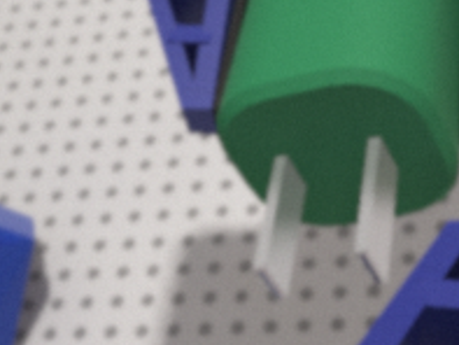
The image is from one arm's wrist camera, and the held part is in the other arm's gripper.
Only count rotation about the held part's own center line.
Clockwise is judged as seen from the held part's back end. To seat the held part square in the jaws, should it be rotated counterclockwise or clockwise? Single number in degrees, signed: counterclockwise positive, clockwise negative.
+19.5
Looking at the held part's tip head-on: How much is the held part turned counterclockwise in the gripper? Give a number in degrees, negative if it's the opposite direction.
+19.5
